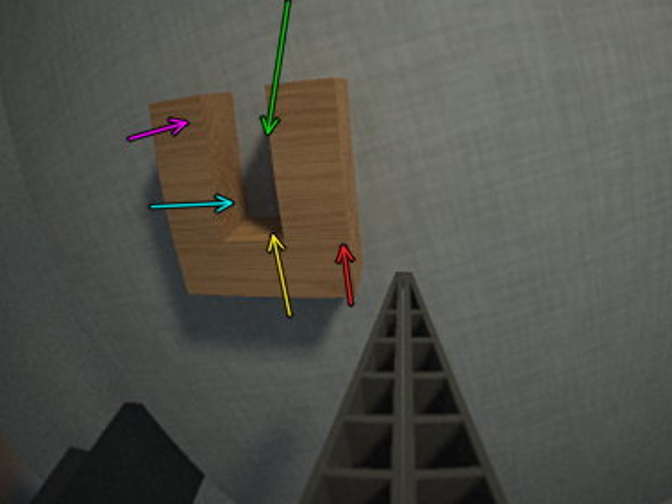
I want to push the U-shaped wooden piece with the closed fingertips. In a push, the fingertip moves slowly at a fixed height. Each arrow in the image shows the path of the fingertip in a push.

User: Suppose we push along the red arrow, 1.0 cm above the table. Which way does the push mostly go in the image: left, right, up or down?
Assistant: up

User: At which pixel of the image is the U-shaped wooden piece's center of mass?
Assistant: (260, 199)

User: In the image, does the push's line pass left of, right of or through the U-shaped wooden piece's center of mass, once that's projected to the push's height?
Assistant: Right of it

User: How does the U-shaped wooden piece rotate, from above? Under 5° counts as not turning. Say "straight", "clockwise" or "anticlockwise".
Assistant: anticlockwise
